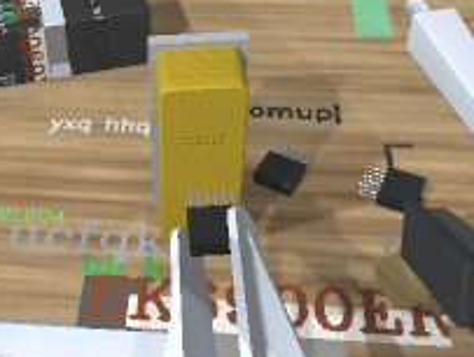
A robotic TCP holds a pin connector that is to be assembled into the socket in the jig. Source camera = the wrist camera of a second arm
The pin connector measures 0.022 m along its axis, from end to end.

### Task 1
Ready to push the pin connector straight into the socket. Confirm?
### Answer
Yes. It's lined up and straight, so guide it straight in.
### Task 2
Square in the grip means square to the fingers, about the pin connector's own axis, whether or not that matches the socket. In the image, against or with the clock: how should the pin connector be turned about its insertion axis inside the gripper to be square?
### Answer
against the clock
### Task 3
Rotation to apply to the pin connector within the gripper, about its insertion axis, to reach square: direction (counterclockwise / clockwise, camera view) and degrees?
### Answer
counterclockwise, 30.0°
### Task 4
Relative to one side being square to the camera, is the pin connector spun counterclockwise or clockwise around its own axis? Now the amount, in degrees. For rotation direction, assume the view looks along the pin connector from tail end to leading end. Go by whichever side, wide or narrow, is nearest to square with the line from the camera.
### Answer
6.8° clockwise
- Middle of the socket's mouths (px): [203, 141]
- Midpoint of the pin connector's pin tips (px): [210, 193]
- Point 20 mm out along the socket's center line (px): [209, 185]
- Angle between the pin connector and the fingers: 5.5°
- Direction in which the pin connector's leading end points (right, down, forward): [-0.04, -0.71, 0.71]
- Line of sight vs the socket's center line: 44.1°
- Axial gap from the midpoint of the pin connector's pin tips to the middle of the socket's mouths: 23.5 mm
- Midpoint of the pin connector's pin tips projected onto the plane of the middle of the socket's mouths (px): [203, 141]
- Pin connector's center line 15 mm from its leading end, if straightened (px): [215, 230]
